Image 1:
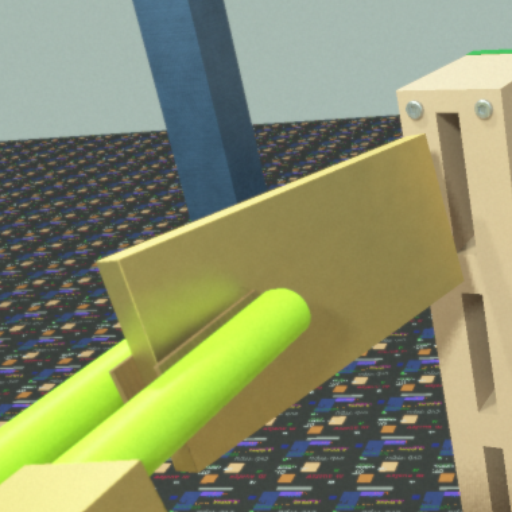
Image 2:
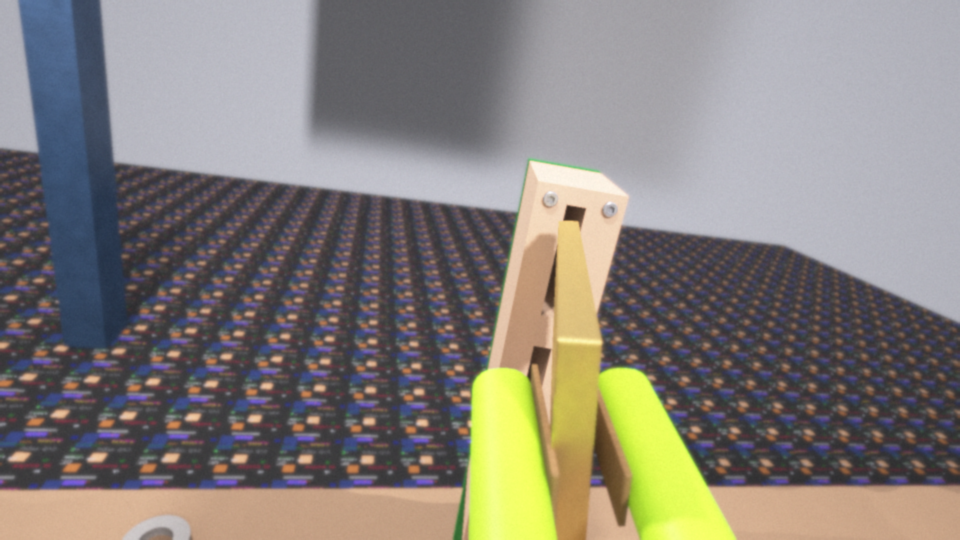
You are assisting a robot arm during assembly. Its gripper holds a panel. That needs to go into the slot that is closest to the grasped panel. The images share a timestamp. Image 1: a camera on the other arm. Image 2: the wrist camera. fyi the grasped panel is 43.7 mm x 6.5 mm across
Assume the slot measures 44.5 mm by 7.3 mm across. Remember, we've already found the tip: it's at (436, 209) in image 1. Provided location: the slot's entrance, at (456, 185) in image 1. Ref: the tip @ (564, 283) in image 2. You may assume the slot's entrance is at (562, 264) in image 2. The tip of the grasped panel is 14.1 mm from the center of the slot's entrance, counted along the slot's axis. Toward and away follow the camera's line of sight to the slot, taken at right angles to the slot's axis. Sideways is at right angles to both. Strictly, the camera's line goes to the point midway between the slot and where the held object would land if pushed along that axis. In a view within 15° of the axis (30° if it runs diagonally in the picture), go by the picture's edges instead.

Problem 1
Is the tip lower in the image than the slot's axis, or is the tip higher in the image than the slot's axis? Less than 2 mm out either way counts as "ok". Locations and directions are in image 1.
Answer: ok
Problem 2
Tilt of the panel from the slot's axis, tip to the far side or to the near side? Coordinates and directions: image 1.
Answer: near side
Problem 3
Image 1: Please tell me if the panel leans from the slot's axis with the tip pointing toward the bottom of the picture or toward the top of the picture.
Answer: down
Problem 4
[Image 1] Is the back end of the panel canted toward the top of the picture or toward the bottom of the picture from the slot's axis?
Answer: up
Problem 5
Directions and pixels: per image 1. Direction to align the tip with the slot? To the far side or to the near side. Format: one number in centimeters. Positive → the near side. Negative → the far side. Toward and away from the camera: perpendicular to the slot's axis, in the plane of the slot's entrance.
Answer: +0.2
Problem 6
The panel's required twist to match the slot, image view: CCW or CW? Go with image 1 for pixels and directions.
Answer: CW
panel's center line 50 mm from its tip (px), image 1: (320, 274)
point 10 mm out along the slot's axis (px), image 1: (442, 197)
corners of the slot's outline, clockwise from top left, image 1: (435, 112), (458, 112), (477, 255), (455, 254)
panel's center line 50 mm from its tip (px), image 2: (566, 341)
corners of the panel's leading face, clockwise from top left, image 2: (558, 220), (578, 221), (570, 341), (552, 340)
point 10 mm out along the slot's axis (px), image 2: (566, 273)
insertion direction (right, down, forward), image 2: [0.03, -0.34, 0.94]
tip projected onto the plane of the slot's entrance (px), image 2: (560, 269)
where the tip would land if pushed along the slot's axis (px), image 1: (456, 192)
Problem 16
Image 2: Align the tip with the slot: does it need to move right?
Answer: yes
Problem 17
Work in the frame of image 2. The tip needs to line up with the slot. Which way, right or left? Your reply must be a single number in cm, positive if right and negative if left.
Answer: +0.2
